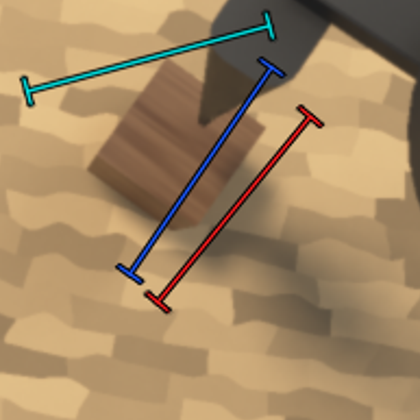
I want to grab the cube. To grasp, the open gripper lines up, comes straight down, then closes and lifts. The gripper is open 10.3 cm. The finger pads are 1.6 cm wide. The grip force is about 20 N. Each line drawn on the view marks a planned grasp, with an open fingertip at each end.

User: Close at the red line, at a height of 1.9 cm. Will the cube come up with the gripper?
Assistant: No
